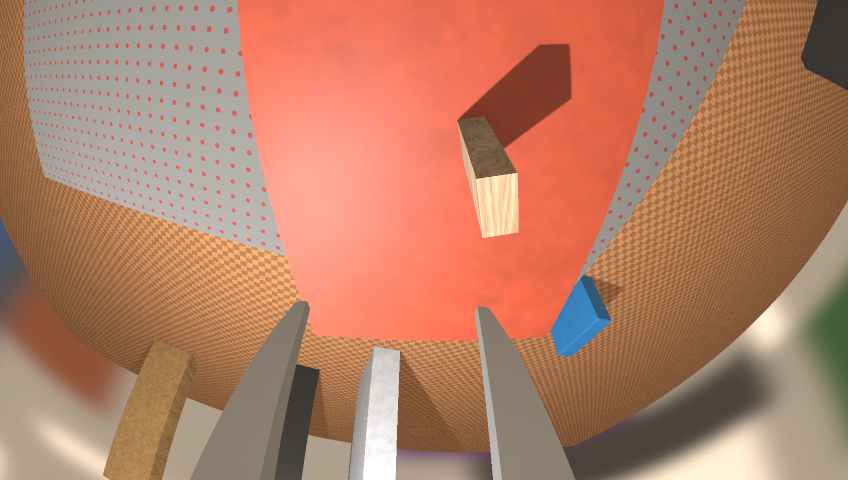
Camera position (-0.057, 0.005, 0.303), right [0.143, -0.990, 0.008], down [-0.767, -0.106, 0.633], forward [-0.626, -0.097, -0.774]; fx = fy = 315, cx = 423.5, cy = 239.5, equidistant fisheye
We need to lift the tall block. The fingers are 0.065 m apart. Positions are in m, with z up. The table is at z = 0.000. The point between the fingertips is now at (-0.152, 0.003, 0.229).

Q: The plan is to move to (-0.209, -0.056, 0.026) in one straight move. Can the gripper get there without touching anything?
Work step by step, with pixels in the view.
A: Path of the gripper's tip: (390, 309) to (459, 187)
Height above the table: 0.229 m to 0.026 m
After 0.113 m, a finger hits the tall block at (488, 217).
Answer: No.

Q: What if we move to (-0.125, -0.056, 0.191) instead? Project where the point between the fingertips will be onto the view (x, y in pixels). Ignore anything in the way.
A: (536, 212)

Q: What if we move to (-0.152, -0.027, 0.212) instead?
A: (464, 283)

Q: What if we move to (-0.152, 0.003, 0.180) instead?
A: (397, 229)

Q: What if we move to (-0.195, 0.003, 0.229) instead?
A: (385, 362)

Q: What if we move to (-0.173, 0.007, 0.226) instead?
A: (378, 331)

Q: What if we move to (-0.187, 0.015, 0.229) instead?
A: (361, 352)

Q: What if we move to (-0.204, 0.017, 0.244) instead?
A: (355, 394)

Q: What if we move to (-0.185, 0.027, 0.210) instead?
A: (340, 314)
